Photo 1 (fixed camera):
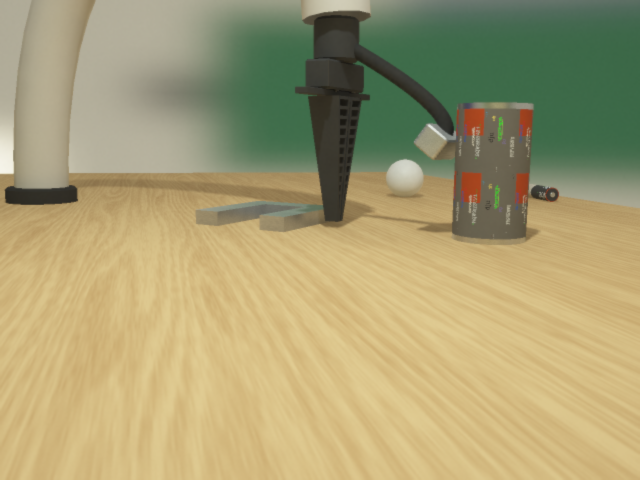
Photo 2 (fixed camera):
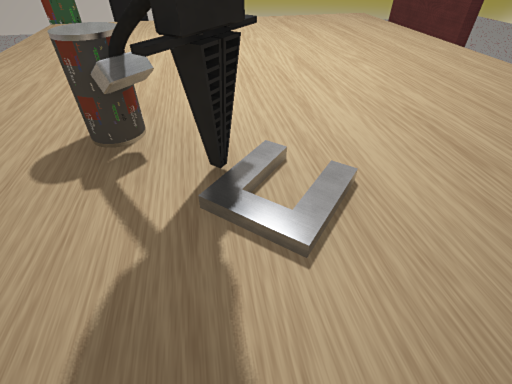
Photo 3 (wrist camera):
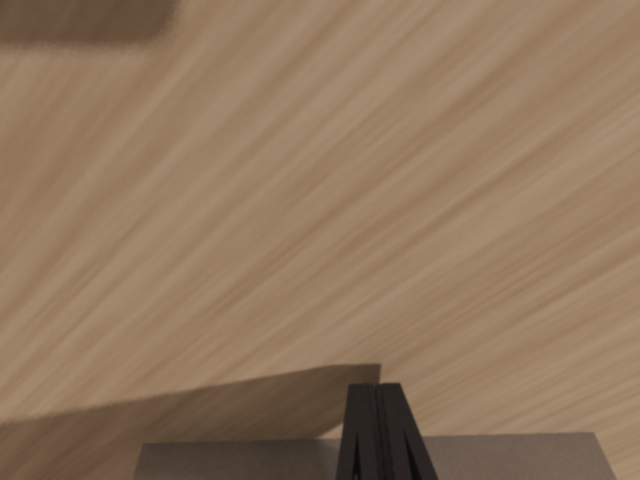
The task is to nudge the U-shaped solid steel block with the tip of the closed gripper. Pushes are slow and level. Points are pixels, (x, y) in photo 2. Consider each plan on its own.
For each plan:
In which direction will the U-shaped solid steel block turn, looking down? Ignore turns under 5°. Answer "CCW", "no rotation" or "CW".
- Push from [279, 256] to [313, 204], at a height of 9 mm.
CCW
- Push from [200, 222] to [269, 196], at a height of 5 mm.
no rotation
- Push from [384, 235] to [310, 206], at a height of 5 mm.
no rotation
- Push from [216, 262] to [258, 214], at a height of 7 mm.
no rotation
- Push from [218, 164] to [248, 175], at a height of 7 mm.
no rotation
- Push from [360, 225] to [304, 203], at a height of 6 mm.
no rotation
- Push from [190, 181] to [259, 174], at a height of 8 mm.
CW
